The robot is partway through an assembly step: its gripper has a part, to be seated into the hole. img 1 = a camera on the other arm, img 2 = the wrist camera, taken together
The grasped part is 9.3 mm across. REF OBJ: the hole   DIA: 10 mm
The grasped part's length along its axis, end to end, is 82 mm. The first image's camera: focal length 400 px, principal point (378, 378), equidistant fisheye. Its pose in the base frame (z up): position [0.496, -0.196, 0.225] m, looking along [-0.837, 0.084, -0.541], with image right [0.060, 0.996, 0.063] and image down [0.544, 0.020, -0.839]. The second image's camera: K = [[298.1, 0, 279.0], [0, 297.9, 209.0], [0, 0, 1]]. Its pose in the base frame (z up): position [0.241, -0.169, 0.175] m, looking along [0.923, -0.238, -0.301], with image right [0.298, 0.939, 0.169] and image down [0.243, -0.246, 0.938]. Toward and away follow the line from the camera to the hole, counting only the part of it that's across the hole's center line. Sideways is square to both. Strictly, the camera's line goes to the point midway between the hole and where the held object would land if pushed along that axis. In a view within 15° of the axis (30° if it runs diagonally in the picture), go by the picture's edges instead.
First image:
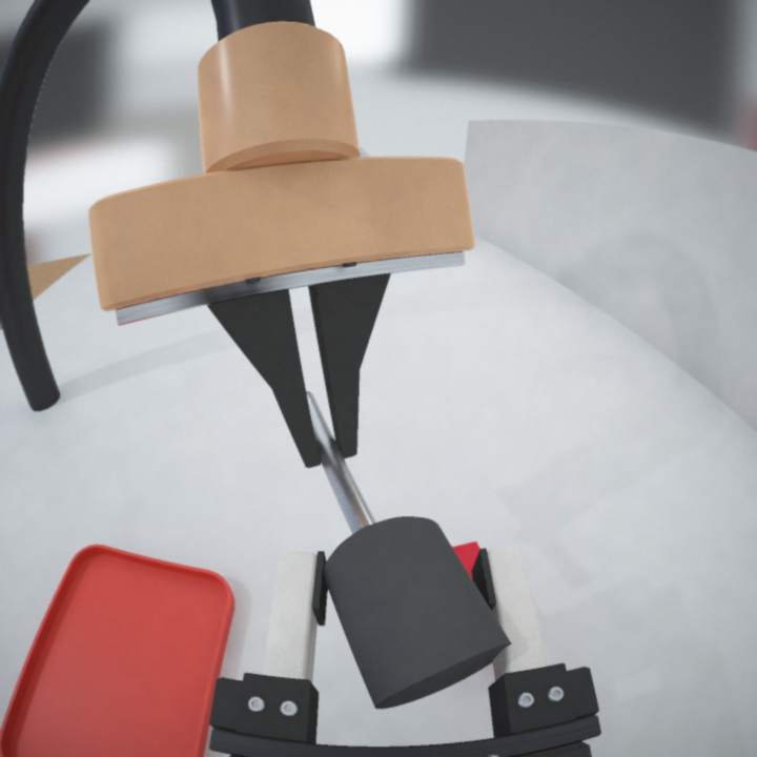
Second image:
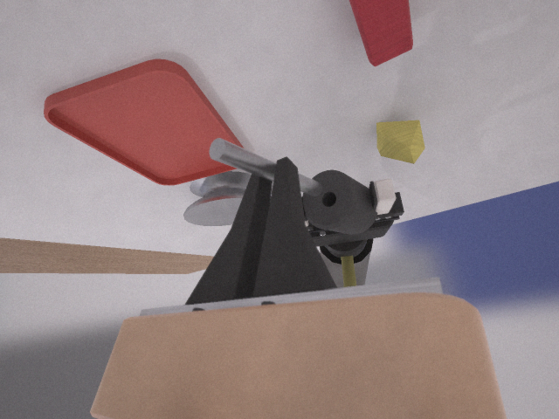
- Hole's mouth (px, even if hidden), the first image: (387, 547)
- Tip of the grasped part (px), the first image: (366, 533)
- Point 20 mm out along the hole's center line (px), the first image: (365, 501)
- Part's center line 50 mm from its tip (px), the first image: (323, 440)
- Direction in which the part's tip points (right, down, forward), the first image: [0.39, 0.52, -0.76]
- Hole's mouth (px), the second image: (329, 199)
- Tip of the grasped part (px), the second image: (315, 189)
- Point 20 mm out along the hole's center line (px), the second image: (314, 193)
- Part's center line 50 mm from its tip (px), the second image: (265, 168)
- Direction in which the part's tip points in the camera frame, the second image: [0.59, 0.15, 0.79]
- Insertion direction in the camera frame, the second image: [0.57, 0.14, 0.81]
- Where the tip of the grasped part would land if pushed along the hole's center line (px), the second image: (323, 192)
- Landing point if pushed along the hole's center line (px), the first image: (378, 558)
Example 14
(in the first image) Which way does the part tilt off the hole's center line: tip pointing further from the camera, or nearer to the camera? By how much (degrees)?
0°
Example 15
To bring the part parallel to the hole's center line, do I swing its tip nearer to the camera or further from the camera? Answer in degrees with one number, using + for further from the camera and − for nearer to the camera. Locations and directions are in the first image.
0
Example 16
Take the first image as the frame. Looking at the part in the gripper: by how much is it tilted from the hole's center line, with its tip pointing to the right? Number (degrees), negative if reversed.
2
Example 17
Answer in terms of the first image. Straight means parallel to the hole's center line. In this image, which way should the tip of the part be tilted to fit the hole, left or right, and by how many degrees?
Left, 2 degrees
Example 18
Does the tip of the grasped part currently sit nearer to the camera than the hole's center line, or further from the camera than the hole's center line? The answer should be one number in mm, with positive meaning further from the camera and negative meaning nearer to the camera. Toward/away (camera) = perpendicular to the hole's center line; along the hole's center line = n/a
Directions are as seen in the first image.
5
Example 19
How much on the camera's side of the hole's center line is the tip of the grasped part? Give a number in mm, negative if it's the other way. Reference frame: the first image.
-5
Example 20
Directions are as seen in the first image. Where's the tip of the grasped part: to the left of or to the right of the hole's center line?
Left
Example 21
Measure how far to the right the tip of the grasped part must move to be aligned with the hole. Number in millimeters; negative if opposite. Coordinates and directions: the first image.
4
